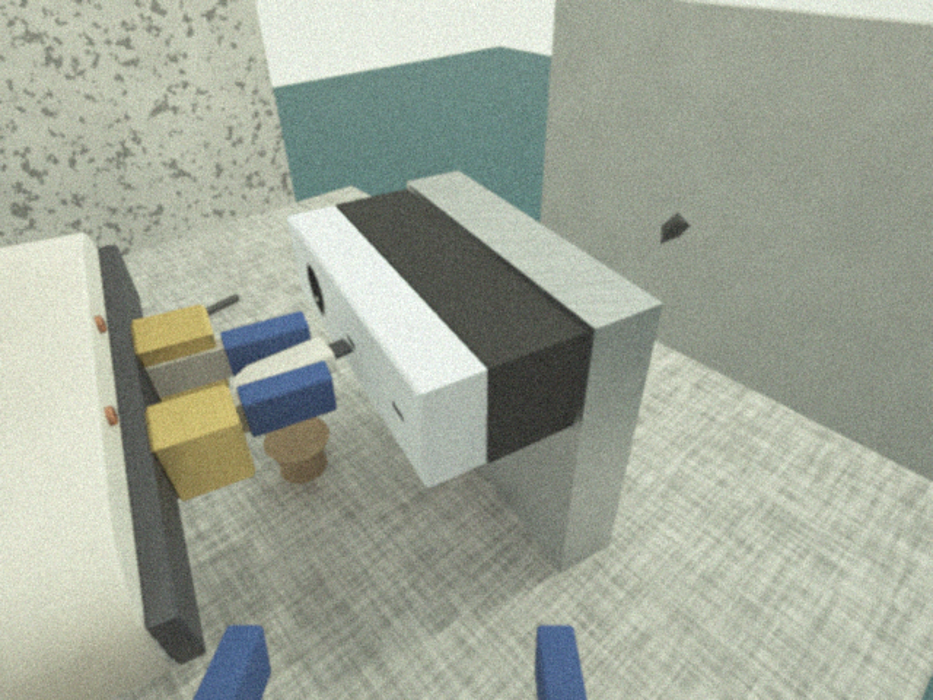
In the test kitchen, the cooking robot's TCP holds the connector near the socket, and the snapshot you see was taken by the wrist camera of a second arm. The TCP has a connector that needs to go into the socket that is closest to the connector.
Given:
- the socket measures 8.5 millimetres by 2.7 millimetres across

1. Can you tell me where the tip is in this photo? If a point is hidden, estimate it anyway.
(348, 344)
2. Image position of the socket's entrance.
(351, 341)
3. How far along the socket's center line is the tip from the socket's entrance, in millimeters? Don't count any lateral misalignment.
3.0 mm
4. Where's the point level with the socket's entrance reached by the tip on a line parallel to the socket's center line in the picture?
(357, 342)
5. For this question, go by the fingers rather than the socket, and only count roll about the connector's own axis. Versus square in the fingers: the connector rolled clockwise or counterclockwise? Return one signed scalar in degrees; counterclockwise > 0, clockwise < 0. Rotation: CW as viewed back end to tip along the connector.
16
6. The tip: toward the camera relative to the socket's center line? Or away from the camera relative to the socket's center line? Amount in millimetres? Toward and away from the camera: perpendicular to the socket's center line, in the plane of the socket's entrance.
Unclear from this view: probably between 12.0 mm toward and 2.0 mm toward. I'd look again from closer, or from another side.
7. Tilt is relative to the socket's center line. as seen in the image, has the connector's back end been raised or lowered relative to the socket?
it's been lowered.
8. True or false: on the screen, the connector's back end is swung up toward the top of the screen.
False
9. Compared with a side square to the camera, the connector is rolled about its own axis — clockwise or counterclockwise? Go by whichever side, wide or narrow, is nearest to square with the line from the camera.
clockwise
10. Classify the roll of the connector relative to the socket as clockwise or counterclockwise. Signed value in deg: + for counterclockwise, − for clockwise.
6
